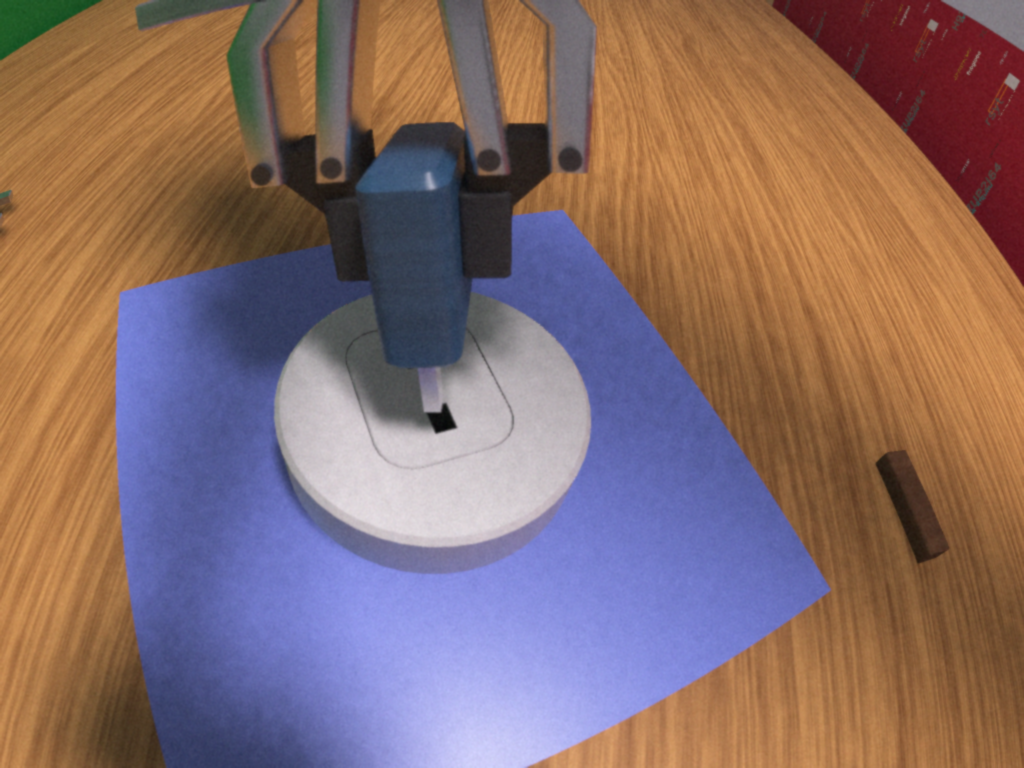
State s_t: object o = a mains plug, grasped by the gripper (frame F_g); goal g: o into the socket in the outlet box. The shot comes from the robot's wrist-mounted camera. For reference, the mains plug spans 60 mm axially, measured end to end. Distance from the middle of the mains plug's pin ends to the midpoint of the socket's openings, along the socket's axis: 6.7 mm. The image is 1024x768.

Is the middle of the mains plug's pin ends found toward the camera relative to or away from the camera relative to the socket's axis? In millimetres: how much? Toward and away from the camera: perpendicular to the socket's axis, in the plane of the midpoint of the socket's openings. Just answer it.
2 mm toward
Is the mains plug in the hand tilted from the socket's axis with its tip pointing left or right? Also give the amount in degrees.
9 deg right
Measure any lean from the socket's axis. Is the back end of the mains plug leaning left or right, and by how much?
Left, 9°
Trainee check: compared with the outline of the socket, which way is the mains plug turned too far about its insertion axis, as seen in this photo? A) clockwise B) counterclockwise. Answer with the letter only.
A
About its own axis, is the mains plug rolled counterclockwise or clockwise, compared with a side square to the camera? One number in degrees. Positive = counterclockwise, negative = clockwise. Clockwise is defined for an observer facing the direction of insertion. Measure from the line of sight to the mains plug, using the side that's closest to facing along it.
-10
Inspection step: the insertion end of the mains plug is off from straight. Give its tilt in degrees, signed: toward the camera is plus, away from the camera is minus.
12°
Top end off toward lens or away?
away
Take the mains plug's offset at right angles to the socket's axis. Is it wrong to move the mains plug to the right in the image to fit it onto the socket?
Yes
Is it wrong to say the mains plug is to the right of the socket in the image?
No
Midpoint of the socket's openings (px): x=426, y=385
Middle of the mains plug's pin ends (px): x=438, y=376
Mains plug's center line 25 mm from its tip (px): x=429, y=291
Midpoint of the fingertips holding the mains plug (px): x=426, y=262
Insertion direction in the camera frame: [-0.16, 0.61, 0.78]
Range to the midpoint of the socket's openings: 15.5 cm
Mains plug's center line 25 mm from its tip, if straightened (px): x=446, y=306
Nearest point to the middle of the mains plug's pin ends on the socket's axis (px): x=428, y=369
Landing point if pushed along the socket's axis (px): x=437, y=391
